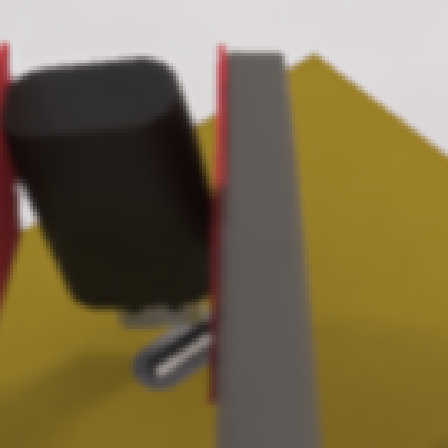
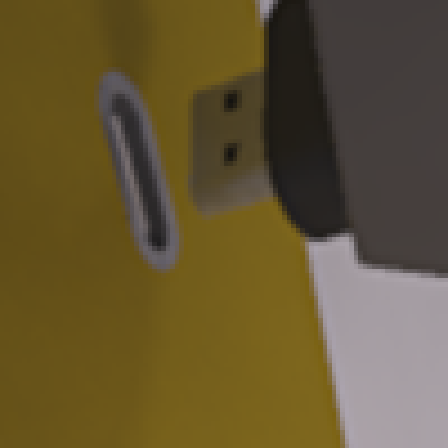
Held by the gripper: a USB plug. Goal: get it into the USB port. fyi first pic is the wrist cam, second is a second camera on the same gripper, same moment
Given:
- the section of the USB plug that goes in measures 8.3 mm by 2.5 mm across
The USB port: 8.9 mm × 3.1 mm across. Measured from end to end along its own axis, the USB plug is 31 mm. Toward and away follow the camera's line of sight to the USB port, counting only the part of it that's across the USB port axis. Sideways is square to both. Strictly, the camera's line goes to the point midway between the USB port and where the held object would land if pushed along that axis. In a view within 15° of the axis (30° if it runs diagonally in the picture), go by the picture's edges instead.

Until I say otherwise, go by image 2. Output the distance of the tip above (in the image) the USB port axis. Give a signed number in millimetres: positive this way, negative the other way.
+0.5

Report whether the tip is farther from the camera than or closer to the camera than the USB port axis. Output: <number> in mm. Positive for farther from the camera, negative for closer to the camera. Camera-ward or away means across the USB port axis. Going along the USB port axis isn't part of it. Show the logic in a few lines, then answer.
Image 2: tip at (199, 155), USB port at (140, 175)
Image 1: tip at (162, 317), USB port at (185, 349)
Let g be the gap along the axis, d the offset away from image 2's camera, and s the offset downward in image 2
s ≈ -0.5 mm
In image 2 it looks 4.0 mm out along the axis: 0.84 g + 0.54 d = 4.0
In image 1 it looks -1.7 mm across the axis (right is positive): -0.53 d + 0.85 s = -1.7
Solving: g = 3.2 mm, d = 2.4 mm
Answer: +2.4

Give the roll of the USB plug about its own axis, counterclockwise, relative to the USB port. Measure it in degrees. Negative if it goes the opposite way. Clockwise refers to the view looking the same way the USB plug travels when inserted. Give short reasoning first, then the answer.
Across its tip, its midline runs from (198, 213) to (200, 98)
Matched to the USB port, that would run from (220, 224) to (175, 81)
So it's rolled about 39° clockwise
Answer: -39
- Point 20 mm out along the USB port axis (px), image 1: (165, 216)
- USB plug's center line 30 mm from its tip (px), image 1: (87, 102)
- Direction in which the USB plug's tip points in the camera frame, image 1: [0.23, 0.69, 0.69]
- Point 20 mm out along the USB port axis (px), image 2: (429, 120)
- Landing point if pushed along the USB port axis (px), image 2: (158, 163)
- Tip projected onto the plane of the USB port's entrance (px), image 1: (165, 336)

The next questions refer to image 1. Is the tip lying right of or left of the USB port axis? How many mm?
Left, 1.6 mm

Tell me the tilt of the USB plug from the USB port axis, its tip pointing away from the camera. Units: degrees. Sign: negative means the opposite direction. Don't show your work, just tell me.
+1
